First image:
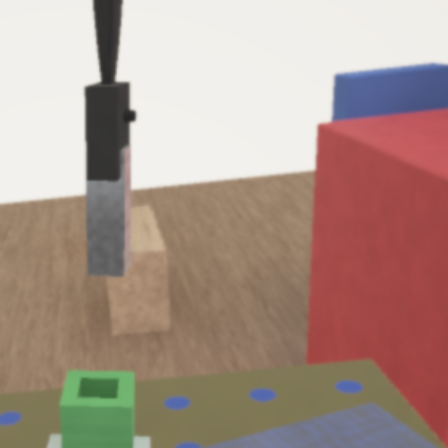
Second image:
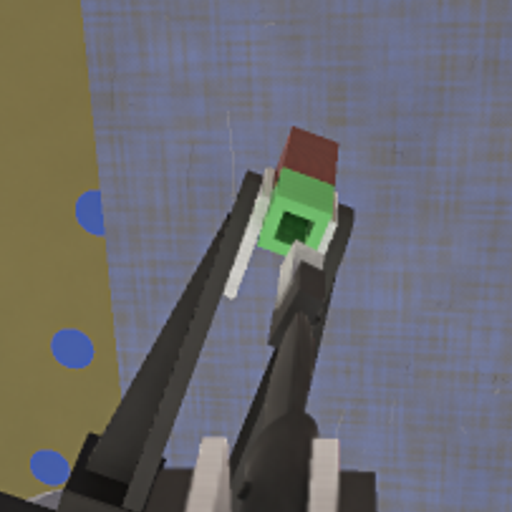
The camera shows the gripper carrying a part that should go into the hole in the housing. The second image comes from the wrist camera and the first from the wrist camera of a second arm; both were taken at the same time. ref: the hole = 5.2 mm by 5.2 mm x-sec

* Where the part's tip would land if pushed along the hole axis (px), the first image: x=110, y=378
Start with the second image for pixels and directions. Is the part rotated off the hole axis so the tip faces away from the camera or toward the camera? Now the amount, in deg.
Away, 2°
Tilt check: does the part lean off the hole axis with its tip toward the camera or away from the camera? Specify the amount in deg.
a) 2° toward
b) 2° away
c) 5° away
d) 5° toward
b
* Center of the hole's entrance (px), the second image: x=294, y=230
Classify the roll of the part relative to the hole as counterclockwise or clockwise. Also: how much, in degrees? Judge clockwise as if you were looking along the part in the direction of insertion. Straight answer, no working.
Clockwise, 7°
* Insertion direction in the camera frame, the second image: [0.12, -0.49, 0.87]
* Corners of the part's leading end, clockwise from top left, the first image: x=94, y=264, x=129, y=266, x=124, y=277, x=87, y=275
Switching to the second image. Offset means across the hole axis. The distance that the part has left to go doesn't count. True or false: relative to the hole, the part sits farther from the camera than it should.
False
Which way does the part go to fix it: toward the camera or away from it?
Away from the camera, 2.3 mm.
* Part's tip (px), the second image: x=302, y=259
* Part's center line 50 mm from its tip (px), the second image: x=282, y=445
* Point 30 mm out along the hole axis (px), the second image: x=278, y=318
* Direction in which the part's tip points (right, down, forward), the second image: [0.10, -0.45, 0.89]
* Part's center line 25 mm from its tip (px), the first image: x=108, y=46
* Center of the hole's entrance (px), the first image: x=98, y=387
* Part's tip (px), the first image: x=109, y=270
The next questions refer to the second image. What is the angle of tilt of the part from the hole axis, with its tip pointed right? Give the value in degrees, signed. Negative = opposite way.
-1
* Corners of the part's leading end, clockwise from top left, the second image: x=295, y=239, x=323, y=253, x=309, y=279, x=281, y=265
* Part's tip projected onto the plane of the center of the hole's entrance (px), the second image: x=308, y=218
